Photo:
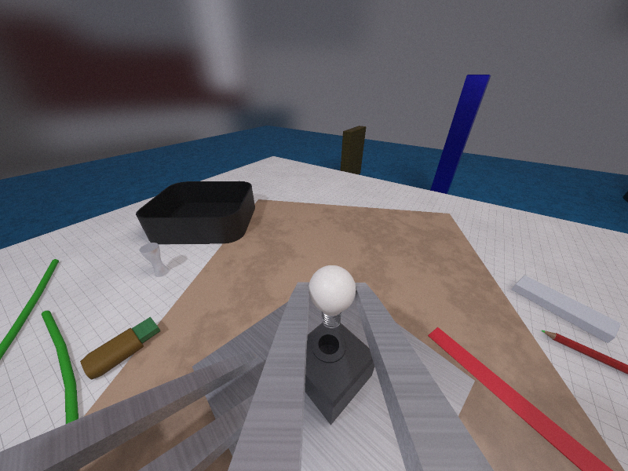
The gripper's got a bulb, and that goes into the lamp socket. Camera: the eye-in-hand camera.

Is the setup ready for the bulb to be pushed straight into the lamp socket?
Not yet. Move the bulb 5 mm toward the viewer. Then push it straight in.
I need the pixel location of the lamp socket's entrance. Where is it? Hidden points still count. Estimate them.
[328, 344]
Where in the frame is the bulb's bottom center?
[331, 320]
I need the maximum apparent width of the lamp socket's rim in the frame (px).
21
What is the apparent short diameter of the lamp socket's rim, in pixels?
20
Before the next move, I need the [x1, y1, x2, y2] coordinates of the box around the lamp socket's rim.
[318, 334, 339, 354]
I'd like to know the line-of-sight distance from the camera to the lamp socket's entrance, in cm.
18.7 cm
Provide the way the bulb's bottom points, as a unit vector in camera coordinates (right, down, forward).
[0.02, 0.83, 0.55]
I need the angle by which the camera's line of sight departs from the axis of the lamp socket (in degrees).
30
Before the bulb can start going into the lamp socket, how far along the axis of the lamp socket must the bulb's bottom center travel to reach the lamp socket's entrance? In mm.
22 mm
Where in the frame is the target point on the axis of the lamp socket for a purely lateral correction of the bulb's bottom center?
[330, 326]
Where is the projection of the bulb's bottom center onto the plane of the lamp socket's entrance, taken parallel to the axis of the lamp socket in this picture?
[329, 337]
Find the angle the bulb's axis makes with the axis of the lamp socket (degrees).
2
